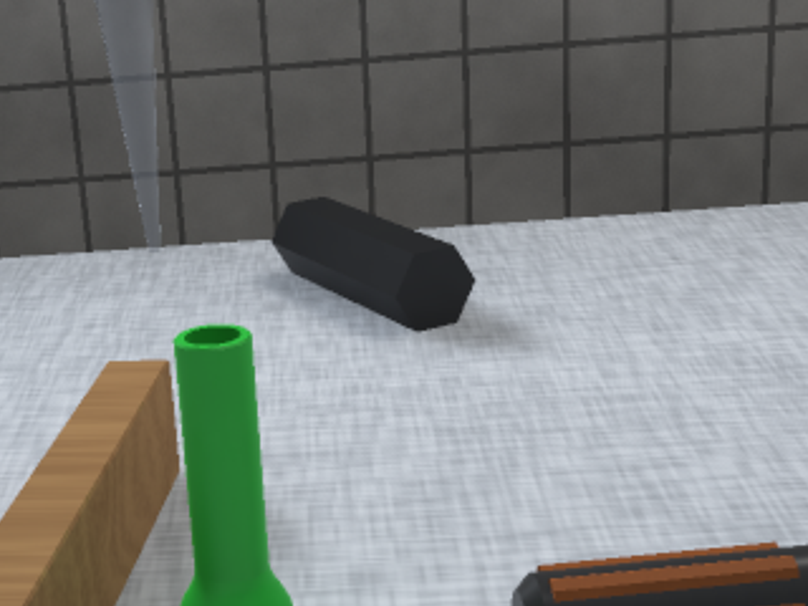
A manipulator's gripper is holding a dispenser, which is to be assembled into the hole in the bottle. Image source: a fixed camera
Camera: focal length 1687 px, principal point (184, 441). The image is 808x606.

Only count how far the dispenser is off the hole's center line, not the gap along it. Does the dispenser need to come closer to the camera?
No.
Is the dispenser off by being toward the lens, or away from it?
Toward the lens, 9 mm.
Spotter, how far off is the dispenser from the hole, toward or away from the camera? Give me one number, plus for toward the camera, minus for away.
+9 mm
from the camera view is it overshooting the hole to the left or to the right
to the left
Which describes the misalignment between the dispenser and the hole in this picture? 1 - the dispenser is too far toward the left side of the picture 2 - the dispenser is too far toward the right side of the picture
1
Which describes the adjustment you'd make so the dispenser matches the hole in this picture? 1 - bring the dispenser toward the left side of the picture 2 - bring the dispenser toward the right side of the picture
2
